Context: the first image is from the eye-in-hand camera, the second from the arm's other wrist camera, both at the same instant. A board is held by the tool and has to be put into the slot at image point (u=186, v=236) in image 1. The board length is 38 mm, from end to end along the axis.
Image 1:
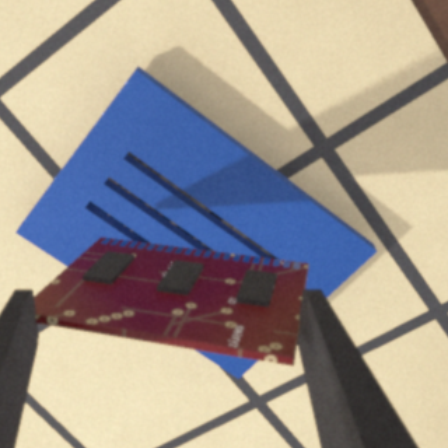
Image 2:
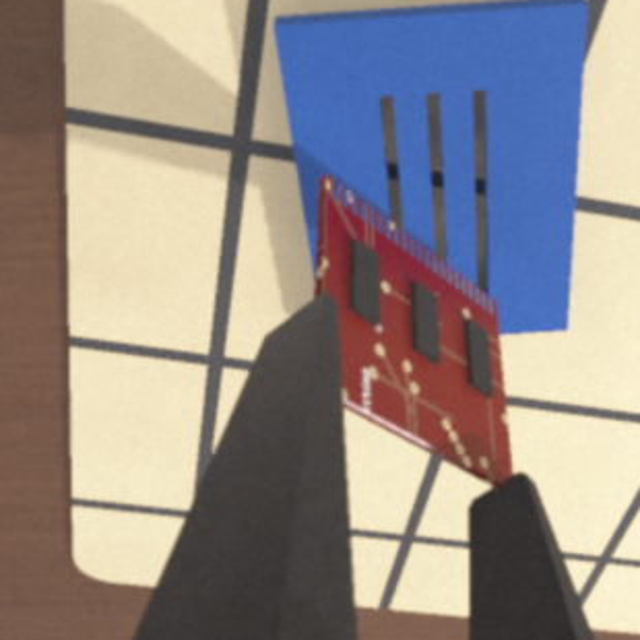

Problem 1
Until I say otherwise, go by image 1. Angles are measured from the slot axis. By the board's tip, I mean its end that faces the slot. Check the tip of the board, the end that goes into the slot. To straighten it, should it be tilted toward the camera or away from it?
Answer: Toward the camera
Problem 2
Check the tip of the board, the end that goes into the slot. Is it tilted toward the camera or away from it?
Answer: Away from it
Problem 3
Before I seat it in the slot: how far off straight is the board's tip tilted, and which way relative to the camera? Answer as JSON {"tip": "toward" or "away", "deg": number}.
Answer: {"tip": "away", "deg": 9}
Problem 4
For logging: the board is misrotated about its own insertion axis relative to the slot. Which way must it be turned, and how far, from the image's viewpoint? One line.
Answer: clockwise 37 degrees
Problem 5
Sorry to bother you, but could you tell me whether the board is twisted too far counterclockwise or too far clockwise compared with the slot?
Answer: Counterclockwise
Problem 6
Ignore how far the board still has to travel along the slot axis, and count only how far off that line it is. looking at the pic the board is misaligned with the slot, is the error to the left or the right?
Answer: to the right
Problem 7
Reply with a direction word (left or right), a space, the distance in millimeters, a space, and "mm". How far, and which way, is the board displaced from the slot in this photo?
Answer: right 3.3 mm
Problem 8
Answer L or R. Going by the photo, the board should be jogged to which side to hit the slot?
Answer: L
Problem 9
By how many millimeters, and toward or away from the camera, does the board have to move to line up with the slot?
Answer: 3.1 mm away from the camera.
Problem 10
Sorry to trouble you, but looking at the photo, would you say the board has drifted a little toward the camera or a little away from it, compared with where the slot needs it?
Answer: toward
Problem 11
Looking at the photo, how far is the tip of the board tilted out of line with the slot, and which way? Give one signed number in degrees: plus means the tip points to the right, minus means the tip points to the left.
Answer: 12°
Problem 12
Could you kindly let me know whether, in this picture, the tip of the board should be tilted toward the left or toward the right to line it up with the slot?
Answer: The tip should be tilted toward the left.
